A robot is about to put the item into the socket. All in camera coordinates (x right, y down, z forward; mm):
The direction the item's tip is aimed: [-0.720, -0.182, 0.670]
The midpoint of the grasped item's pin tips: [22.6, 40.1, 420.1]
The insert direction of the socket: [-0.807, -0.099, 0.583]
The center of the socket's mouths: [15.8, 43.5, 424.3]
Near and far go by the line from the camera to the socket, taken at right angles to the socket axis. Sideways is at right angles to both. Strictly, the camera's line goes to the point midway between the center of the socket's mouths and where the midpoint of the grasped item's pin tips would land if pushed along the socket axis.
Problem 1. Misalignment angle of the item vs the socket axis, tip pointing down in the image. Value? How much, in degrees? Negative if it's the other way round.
-6.0
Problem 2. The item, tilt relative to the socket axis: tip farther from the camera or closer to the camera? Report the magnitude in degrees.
6.0° farther
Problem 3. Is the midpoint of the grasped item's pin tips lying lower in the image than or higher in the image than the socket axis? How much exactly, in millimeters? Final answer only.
4.2 mm higher
